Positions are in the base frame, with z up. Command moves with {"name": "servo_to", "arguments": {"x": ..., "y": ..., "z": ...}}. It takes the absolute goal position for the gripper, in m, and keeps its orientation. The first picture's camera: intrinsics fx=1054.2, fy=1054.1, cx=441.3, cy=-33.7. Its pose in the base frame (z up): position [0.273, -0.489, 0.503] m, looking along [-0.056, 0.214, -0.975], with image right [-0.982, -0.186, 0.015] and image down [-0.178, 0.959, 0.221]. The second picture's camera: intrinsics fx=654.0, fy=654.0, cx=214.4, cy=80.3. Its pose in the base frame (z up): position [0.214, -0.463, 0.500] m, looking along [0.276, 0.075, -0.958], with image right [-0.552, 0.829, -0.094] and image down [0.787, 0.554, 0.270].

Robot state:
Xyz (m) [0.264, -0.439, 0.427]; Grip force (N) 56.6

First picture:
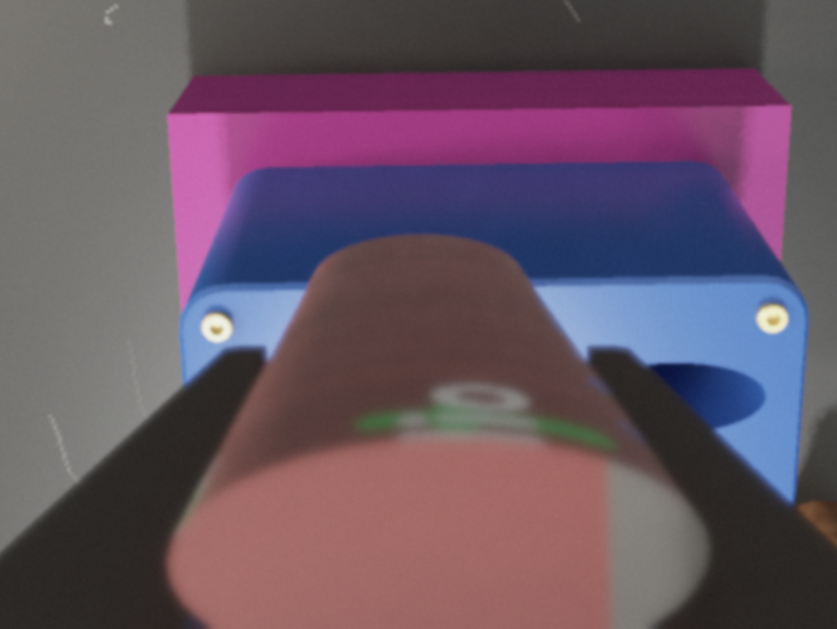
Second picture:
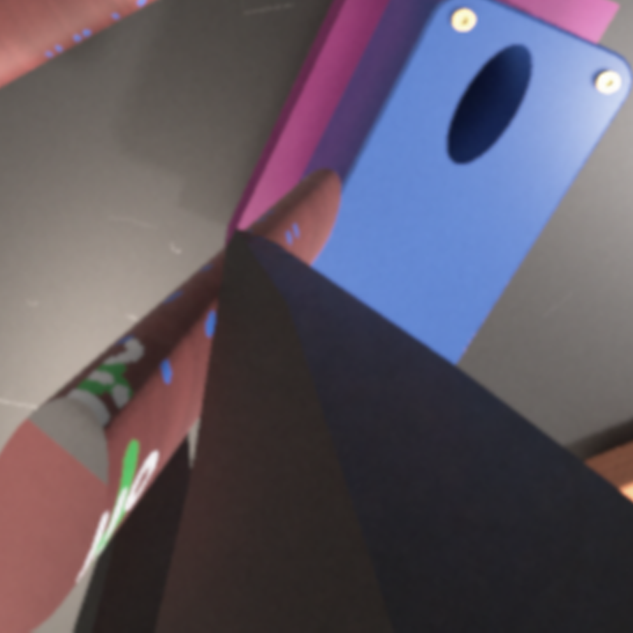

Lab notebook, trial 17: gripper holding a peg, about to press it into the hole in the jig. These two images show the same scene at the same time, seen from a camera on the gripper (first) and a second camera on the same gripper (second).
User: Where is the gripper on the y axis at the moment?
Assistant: -0.439 m

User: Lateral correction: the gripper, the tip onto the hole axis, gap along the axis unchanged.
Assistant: {"name": "servo_to", "arguments": {"x": 0.226, "y": -0.422, "z": 0.427}}

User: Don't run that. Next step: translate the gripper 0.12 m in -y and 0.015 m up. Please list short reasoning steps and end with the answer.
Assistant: Now at [0.264, -0.439, 0.427]
Move by [0.000, -0.120, 0.015]
x: 0.264 + 0.000 = 0.264
y: -0.439 - 0.120 = -0.559
z: 0.427 + 0.015 = 0.442
=> {"name": "servo_to", "arguments": {"x": 0.264, "y": -0.559, "z": 0.442}}
